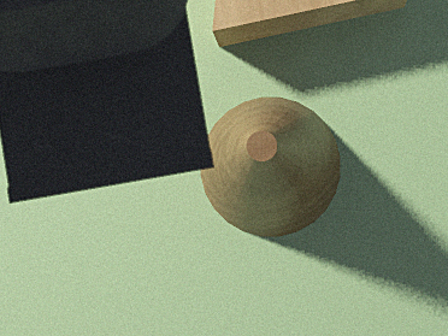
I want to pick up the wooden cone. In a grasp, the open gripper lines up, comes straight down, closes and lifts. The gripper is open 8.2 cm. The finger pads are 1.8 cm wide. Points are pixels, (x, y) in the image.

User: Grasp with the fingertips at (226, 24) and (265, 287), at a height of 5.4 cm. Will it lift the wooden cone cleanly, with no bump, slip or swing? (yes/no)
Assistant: yes
